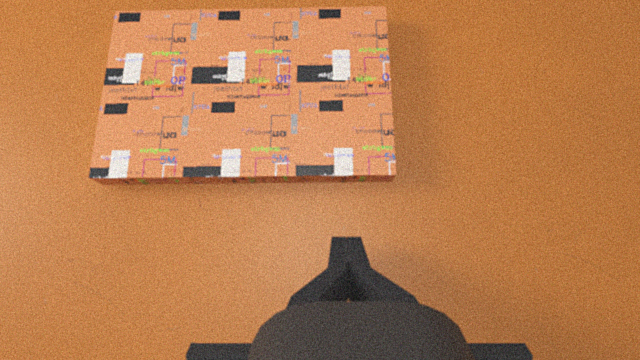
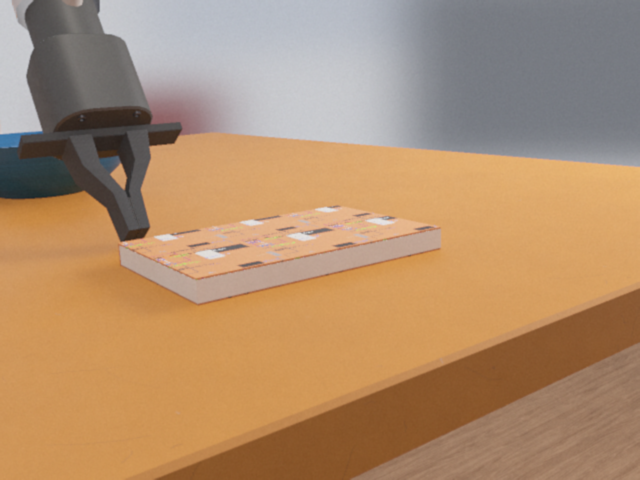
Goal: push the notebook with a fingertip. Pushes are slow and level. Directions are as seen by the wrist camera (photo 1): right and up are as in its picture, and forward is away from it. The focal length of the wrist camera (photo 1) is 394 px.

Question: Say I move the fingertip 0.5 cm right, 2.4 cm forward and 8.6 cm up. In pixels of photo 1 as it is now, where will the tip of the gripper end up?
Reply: [353, 82]

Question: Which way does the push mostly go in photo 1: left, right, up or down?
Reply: up

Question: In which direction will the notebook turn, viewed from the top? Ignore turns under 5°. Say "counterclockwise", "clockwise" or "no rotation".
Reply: counterclockwise
